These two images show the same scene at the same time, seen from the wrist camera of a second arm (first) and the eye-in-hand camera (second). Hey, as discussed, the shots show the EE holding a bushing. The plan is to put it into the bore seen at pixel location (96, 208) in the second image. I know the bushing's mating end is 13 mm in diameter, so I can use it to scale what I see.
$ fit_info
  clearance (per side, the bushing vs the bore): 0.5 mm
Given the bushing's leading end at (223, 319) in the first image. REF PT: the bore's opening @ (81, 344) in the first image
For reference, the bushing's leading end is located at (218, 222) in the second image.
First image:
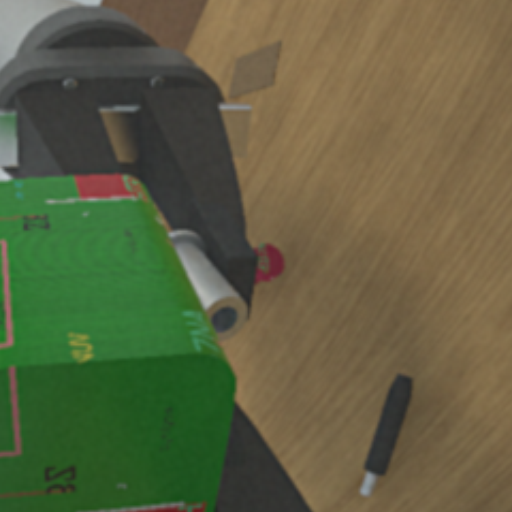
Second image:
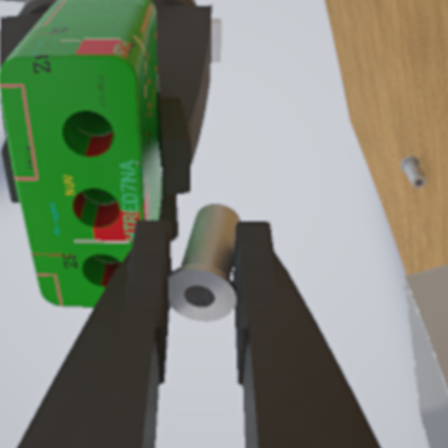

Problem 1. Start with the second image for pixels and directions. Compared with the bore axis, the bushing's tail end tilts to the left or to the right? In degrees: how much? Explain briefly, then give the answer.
Tip at (218, 222)
20 mm back along its center line: (206, 270)
If it were straight, that would be at (219, 270)
The difference has a component of 13.2 px to the left
At about 3.99 px/mm, that's 13.2 / 3.99 = 3.3 mm
Its tail end leans asin(3.3 / 20) = 9° that way, so its tip points to the right
Final answer: left, 9°

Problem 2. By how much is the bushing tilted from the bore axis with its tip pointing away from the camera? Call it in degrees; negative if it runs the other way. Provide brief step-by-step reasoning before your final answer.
Tip at (218, 222)
20 mm back along its center line: (206, 270)
If it were straight, that would be at (219, 270)
The difference has a component of 2.2 px further from the camera
At about 3.0 px/mm, that's 2.2 / 3.0 = 0.7 mm
Its tail end leans asin(0.7 / 20) = 2° that way, so its tip points nearer to the camera
Final answer: -2
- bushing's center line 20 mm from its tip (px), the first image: (189, 277)
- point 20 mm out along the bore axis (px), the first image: (71, 297)
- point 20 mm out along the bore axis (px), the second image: (84, 254)
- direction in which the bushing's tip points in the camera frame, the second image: [0.17, -0.55, 0.82]
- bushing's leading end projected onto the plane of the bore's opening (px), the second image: (217, 214)
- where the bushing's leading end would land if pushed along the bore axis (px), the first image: (228, 328)

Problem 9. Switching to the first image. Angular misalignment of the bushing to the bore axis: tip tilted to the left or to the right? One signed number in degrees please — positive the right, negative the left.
+9
